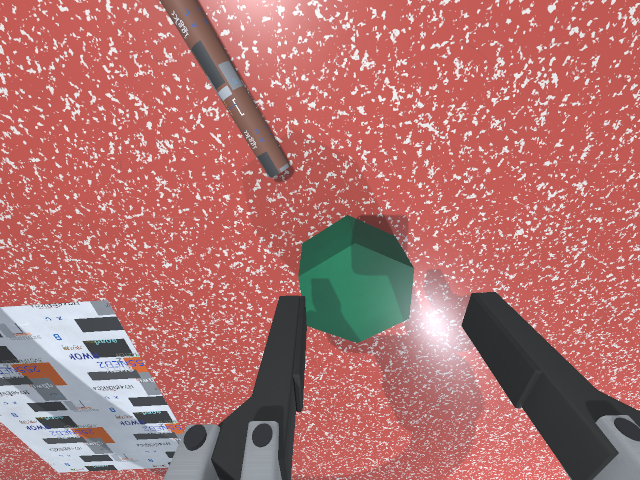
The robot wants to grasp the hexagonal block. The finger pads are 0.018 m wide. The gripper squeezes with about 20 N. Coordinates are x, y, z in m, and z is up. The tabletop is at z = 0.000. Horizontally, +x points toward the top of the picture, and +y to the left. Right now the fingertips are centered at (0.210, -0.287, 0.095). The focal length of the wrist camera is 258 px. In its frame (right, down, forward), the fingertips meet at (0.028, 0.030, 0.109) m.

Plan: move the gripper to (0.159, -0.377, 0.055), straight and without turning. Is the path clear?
Yes.
